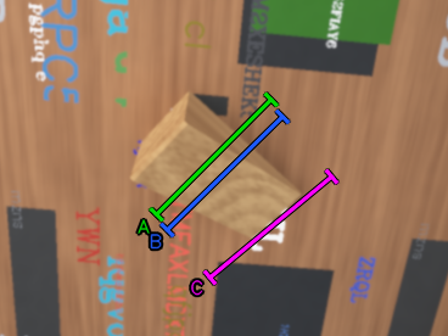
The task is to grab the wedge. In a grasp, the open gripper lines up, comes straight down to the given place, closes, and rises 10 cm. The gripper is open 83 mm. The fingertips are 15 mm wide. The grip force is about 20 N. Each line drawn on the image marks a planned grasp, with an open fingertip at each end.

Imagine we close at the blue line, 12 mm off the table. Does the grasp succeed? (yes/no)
yes
